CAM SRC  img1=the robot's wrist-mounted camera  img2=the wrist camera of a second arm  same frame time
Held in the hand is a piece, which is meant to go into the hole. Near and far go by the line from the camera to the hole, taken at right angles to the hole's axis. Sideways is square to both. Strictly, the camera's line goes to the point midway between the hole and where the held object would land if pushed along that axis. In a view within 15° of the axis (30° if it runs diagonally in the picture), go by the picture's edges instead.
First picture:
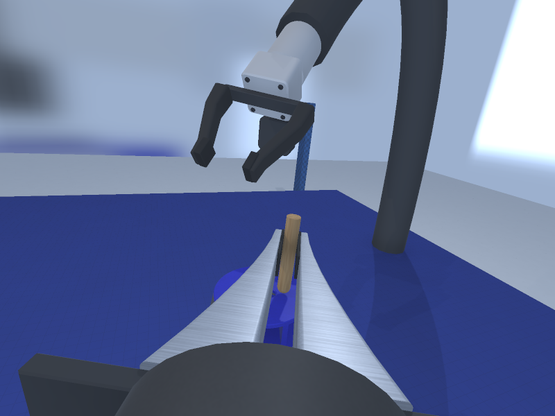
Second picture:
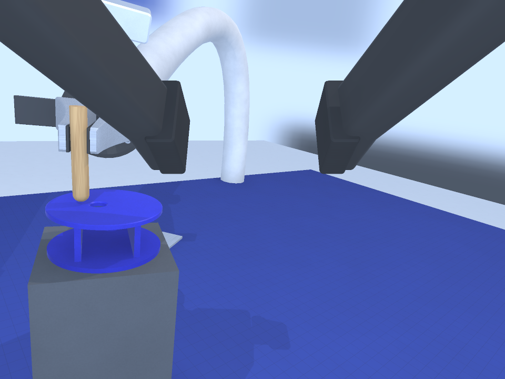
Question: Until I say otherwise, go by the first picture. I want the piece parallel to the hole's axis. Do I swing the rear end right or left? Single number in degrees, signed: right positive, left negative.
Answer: -1
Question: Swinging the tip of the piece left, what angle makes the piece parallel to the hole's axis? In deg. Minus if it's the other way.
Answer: -1
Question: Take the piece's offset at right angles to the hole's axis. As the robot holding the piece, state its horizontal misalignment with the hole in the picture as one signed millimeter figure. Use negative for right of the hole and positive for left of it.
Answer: -8.3 mm
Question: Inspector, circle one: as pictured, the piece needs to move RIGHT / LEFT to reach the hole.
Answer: Left
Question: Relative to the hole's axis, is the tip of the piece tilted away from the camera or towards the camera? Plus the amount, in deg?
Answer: 0 degrees
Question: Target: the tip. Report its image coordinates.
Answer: [283, 291]
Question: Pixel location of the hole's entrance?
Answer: [269, 292]
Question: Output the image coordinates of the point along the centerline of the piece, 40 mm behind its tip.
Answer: [291, 231]
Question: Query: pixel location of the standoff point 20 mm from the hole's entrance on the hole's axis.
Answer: [272, 263]
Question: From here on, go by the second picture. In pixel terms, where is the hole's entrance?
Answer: [98, 204]
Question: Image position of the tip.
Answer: [81, 201]
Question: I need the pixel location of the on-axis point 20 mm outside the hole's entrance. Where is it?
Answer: [98, 167]
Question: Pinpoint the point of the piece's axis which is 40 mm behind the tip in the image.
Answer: [78, 124]
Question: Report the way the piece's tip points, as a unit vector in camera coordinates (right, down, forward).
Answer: [-0.10, 0.95, 0.28]
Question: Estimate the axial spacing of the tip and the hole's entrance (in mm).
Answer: 1.6 mm
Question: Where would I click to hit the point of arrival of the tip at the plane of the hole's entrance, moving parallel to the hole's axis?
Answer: [81, 203]
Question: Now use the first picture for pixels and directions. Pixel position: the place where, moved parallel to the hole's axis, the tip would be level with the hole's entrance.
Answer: [282, 294]
